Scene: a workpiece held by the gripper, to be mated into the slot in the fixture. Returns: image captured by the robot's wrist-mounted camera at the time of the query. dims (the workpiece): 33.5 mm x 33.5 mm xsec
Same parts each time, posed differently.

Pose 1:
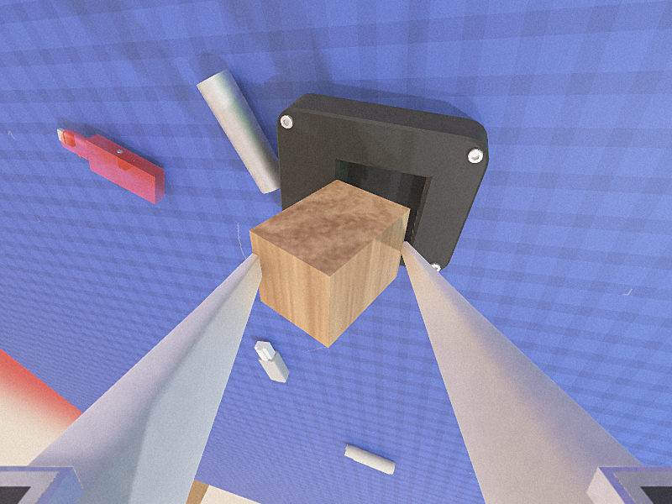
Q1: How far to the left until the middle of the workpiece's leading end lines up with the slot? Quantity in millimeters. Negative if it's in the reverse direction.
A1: 0
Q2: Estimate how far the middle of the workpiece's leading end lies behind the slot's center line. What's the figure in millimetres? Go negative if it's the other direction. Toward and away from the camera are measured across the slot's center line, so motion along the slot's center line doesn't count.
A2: 4
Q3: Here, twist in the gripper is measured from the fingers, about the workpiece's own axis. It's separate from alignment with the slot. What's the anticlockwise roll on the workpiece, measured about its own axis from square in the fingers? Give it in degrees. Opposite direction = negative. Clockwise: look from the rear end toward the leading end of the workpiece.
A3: -2

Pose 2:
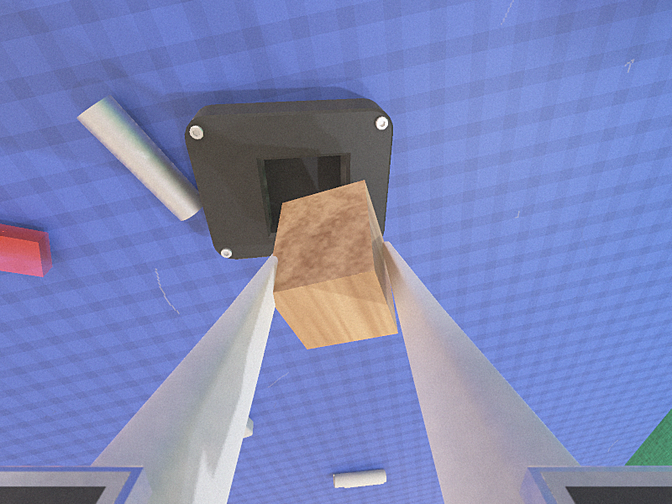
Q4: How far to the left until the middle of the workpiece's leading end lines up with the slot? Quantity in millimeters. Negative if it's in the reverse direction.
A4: 10
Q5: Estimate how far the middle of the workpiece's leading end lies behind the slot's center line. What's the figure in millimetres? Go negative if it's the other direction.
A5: 7
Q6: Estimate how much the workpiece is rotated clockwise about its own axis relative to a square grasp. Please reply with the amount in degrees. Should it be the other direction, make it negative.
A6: -18
